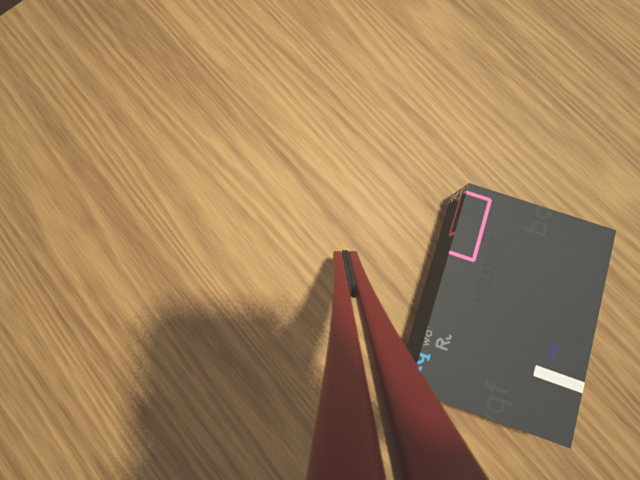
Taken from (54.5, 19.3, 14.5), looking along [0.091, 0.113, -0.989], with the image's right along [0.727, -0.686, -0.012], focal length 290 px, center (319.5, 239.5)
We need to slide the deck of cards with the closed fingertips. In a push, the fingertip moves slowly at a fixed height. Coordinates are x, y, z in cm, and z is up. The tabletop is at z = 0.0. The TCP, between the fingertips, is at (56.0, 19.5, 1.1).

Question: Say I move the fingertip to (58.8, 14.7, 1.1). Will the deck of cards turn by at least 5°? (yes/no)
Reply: no

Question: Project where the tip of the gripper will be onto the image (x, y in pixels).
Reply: (461, 290)

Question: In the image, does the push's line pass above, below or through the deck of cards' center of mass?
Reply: Through it

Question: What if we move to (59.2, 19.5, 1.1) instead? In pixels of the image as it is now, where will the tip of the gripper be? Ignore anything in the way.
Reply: (393, 209)
